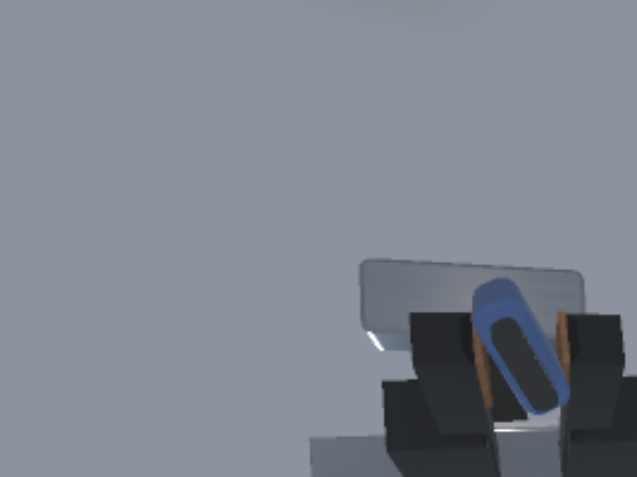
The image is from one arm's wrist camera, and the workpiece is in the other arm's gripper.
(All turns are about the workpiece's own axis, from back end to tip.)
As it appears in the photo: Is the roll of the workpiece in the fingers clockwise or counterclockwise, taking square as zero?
Counterclockwise
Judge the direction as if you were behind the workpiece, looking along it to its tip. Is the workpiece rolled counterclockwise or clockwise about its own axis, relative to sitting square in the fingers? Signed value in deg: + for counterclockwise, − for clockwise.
-25
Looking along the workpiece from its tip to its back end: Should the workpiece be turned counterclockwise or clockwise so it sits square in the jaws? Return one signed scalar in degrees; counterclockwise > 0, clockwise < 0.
-25
